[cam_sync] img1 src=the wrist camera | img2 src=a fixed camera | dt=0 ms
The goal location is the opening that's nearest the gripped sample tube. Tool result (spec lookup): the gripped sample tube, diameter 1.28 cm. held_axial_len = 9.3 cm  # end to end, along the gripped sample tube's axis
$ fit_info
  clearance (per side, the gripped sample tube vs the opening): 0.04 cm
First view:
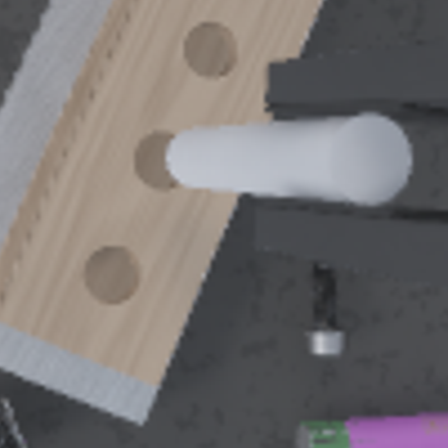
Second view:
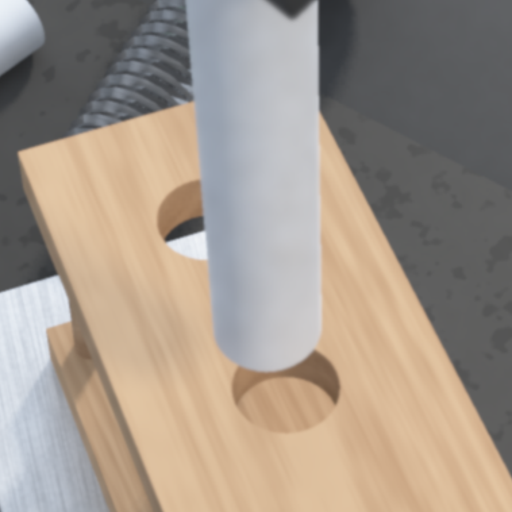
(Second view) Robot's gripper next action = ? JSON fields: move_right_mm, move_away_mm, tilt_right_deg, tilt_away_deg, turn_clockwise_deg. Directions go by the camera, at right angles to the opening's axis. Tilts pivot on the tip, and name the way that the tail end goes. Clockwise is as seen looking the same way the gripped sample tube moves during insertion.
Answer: {"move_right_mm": 2.2, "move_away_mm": 2.5, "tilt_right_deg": 1, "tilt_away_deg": -1, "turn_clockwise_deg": 0}
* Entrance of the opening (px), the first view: (162, 160)
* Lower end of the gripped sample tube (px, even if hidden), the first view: (193, 158)
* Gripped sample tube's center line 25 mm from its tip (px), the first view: (227, 158)
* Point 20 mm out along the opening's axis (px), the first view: (184, 158)
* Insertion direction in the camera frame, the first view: [-0.37, 0.01, 0.93]
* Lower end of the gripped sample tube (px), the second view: (267, 331)
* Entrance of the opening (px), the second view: (285, 387)
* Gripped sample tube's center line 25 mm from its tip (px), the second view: (260, 196)
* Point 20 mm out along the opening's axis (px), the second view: (286, 293)
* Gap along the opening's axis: 1.57 cm
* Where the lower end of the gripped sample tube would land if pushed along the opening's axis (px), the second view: (268, 404)
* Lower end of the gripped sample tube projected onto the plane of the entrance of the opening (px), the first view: (176, 160)

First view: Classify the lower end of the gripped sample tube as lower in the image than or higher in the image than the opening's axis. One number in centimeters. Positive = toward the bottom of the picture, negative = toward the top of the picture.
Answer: -0.02

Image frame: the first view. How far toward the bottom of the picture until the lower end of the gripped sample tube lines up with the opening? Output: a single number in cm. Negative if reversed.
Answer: 0.02
